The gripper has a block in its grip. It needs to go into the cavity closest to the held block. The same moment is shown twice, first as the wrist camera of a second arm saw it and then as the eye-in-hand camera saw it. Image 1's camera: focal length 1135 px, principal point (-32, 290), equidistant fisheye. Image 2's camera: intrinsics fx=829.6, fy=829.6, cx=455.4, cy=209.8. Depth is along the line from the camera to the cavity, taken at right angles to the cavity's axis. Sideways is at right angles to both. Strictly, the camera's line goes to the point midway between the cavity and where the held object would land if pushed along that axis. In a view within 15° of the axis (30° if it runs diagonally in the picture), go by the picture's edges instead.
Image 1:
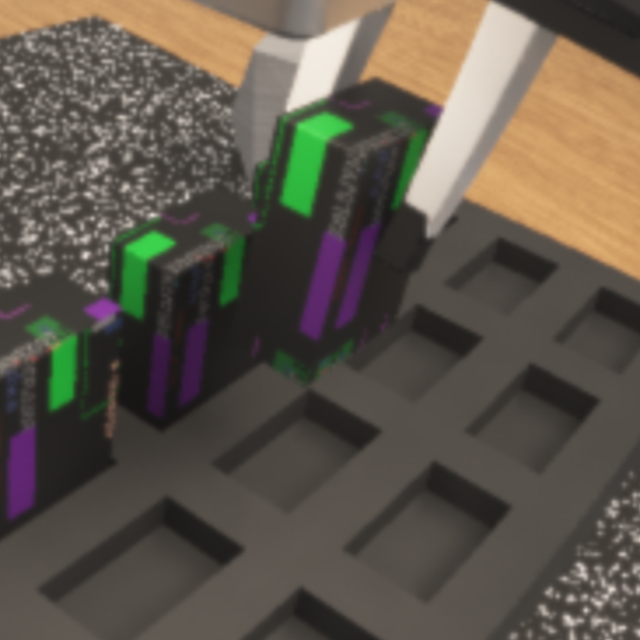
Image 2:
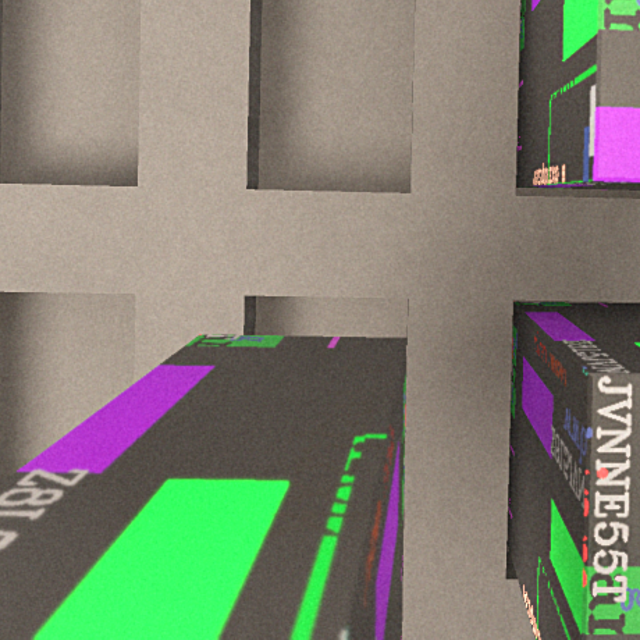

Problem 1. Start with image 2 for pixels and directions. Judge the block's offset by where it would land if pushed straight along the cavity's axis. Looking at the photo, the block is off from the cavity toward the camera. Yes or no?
Yes
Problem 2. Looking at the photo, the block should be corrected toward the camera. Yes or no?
No
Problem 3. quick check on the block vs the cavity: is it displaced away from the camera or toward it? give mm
toward the camera, 2 mm
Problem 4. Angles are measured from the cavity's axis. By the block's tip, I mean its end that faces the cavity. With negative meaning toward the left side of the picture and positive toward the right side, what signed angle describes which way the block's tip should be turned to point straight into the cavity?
-2°
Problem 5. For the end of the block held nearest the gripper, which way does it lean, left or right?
left
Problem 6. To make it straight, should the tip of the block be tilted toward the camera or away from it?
The tip should be tilted 4° away from the camera.
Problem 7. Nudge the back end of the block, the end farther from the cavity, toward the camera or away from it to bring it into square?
Toward the camera
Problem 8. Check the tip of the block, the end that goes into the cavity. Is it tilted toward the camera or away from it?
Toward the camera
